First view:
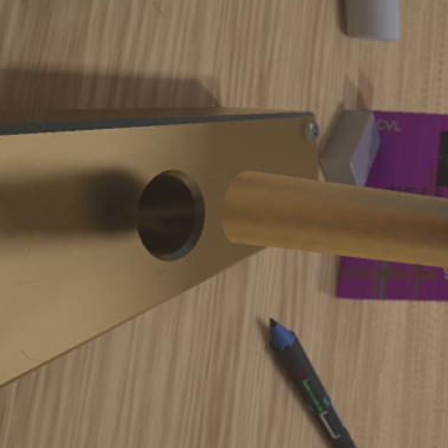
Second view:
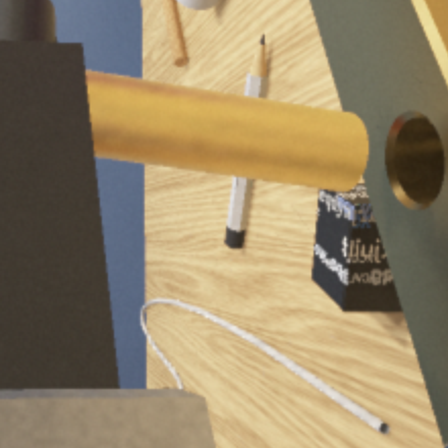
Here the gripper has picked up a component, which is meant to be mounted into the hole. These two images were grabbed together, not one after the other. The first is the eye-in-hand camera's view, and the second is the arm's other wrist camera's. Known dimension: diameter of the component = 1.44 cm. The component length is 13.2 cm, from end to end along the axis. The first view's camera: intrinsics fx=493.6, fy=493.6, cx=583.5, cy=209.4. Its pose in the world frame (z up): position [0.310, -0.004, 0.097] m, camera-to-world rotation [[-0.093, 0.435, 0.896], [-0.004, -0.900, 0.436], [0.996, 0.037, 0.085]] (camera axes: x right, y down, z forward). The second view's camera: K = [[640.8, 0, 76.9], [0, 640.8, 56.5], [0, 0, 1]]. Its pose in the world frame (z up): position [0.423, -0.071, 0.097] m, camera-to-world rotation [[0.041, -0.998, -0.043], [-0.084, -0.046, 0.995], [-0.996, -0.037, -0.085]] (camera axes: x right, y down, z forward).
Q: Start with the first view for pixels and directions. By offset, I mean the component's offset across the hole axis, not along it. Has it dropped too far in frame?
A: No
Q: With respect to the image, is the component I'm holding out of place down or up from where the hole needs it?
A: up
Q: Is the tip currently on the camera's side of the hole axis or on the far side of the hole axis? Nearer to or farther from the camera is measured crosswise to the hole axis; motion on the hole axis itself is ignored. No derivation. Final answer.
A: far side
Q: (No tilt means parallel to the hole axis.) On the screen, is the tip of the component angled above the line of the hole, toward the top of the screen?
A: Yes
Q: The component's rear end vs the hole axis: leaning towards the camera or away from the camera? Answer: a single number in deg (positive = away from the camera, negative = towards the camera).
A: 5
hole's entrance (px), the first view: [174, 215]
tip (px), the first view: [242, 206]
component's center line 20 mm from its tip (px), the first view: [349, 220]
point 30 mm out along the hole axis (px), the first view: [336, 221]
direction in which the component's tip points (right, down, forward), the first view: [-0.97, -0.14, -0.17]
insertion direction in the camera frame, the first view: [-1.00, -0.04, -0.09]
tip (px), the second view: [344, 151]
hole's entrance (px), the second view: [412, 160]
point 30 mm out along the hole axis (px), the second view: [249, 155]
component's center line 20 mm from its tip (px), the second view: [240, 136]
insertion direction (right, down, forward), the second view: [1.00, 0.04, 0.09]
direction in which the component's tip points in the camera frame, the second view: [0.98, 0.16, 0.14]
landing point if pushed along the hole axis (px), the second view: [403, 153]
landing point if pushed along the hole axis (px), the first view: [181, 204]
